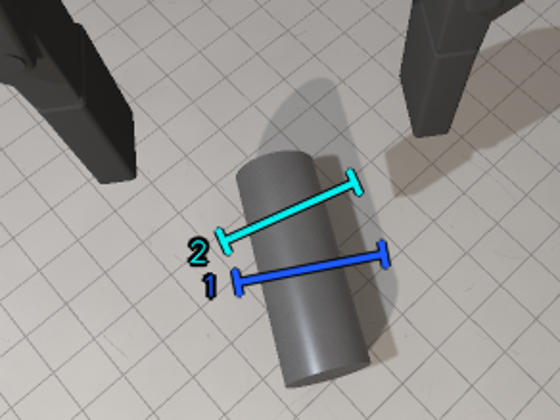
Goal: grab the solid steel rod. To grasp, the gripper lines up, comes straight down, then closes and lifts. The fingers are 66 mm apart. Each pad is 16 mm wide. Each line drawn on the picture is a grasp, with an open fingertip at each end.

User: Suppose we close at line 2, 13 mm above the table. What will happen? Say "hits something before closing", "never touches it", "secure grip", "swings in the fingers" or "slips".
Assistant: swings in the fingers
